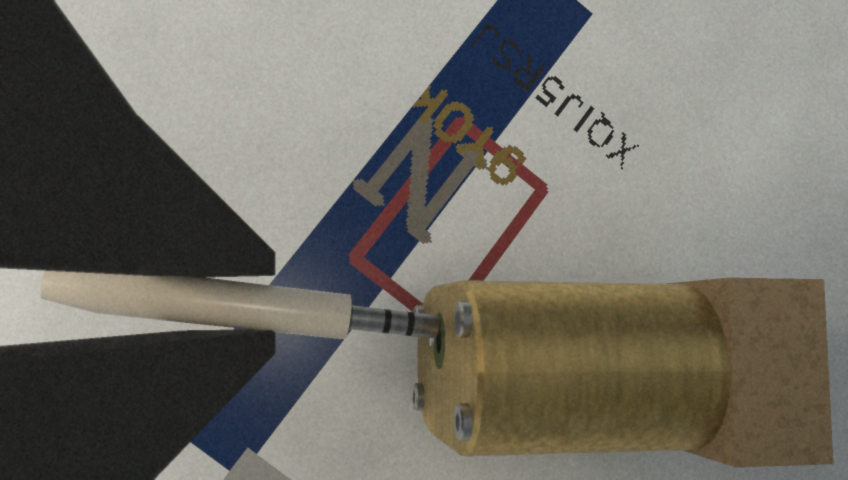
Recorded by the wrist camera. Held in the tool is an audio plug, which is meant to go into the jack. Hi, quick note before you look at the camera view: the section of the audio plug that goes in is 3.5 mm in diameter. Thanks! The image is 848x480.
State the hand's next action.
Swing the audio plug's rear end 6 degrees toward the bottom of the picture and 4 degrees further from the camera, pivoting on its tip. Shift the audio plug 2 mm toward the bottom of the picture and 4 mm further from the camera. Then push it straight in.
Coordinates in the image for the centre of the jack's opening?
x=439, y=340
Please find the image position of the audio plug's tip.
x=438, y=327
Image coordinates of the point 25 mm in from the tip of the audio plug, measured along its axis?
x=270, y=308
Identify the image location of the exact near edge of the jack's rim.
x=441, y=340
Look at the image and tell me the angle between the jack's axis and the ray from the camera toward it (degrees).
78 degrees
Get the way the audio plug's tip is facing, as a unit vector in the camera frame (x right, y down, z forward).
[0.96, 0.13, 0.24]
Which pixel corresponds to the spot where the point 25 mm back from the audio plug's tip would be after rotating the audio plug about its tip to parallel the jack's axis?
x=269, y=326
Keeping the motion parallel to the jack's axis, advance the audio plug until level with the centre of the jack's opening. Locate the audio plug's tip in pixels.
x=445, y=327
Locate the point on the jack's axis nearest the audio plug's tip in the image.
x=432, y=340
